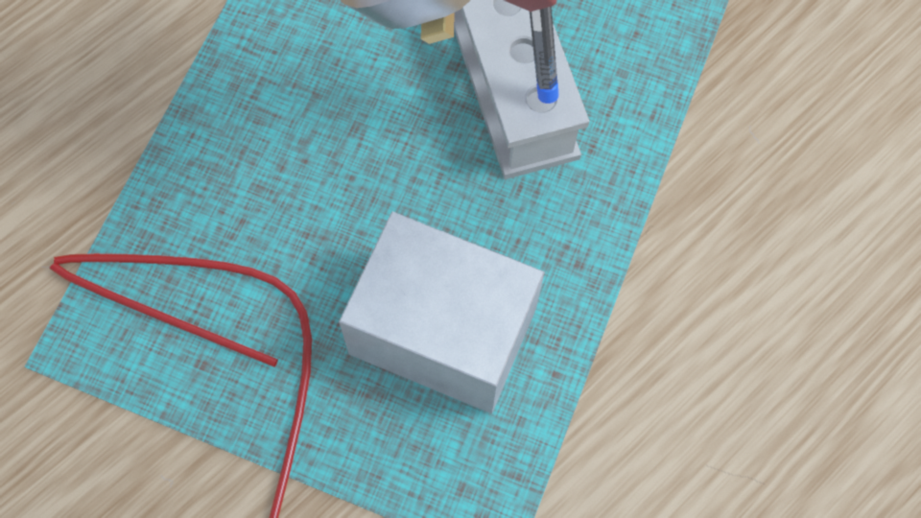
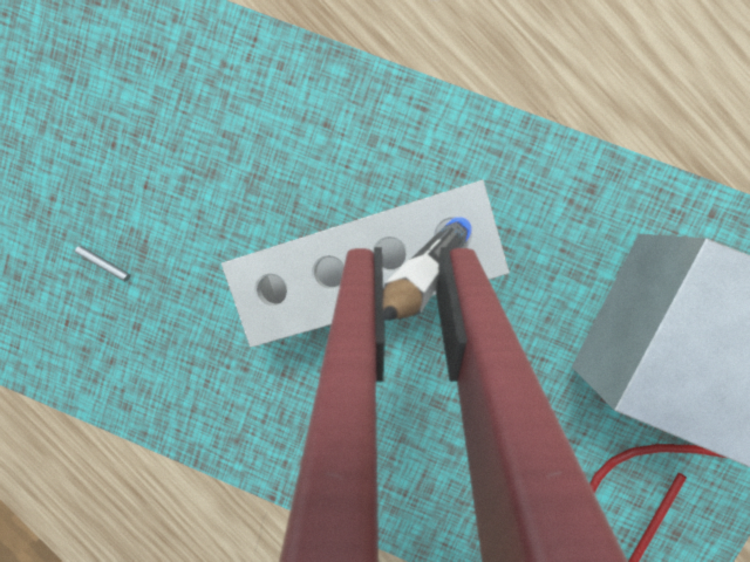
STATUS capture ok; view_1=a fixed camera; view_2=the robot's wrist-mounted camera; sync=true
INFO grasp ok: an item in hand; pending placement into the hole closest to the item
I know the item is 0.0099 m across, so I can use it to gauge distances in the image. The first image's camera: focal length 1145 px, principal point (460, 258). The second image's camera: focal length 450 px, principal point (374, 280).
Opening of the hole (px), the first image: (541, 98)
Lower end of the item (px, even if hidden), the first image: (548, 96)
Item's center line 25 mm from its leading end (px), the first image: (545, 60)
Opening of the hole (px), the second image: (452, 235)
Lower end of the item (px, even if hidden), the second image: (459, 229)
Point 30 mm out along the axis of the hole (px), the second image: (457, 239)
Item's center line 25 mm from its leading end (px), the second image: (449, 240)
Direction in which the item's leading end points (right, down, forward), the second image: [0.30, -0.27, 0.91]
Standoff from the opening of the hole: 6 mm
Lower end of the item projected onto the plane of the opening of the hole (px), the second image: (458, 228)
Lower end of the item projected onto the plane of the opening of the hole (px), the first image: (547, 102)
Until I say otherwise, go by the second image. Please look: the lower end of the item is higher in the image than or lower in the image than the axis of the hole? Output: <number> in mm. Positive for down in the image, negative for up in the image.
-3
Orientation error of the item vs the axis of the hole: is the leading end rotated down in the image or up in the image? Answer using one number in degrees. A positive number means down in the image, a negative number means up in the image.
-8
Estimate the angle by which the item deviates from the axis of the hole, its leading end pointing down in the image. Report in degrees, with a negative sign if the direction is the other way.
-8
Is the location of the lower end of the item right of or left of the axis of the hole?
Right
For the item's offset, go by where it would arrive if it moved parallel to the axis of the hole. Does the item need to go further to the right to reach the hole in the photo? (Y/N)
N
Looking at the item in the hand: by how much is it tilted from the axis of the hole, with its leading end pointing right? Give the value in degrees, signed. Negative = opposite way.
11
